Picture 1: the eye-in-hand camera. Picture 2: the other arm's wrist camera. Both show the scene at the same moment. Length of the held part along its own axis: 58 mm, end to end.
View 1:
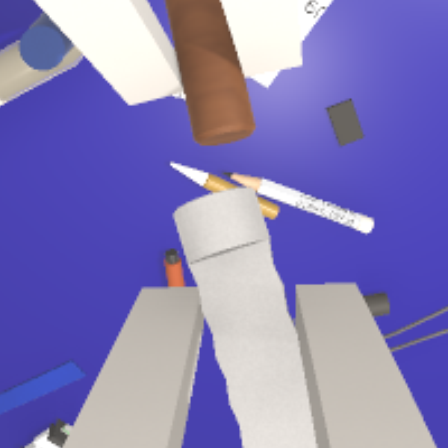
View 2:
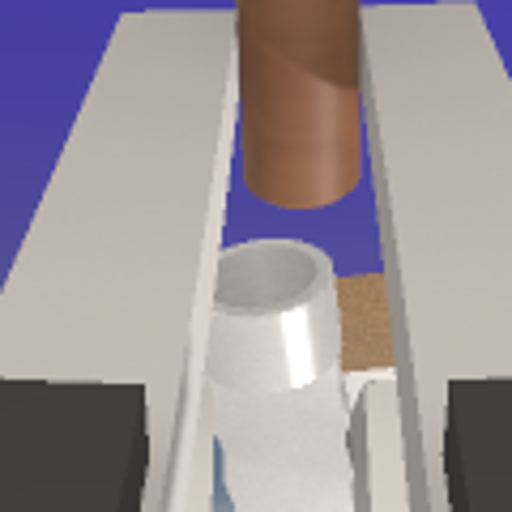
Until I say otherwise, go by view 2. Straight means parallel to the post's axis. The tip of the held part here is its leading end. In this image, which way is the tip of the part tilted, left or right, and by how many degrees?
Left, 6 degrees
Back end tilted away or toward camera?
toward
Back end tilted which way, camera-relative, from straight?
Toward the camera.
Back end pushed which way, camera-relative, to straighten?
Away from the camera.
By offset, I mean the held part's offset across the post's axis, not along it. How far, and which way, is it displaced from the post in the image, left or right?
5 mm left
